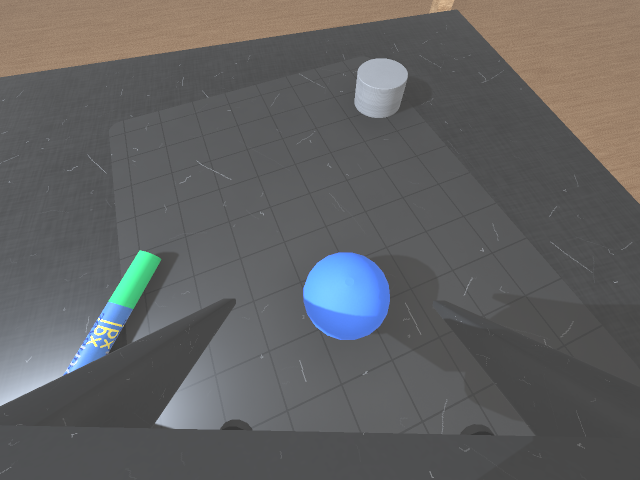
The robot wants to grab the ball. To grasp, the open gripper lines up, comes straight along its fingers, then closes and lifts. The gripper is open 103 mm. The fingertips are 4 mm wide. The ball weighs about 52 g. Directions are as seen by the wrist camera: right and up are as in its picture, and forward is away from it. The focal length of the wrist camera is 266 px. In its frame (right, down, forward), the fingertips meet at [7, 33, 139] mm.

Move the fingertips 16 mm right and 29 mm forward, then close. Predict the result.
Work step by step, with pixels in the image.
Open fingertips: [274, 290] and [437, 291]
Their height above the table: 31 mm
Way in: clear.
The fingers overlap it by 25 mm from their tips.
Width at the pads: 53 mm
Once gripped, the pads press on it about 10° from head-on.
Weight: about 52 g
Center of mass: [346, 294]
The pads can hold that.
Answer: It's held firmly, and lifts cleanly.

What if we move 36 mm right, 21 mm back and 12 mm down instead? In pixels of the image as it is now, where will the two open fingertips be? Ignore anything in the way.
[300, 338] and [532, 341]
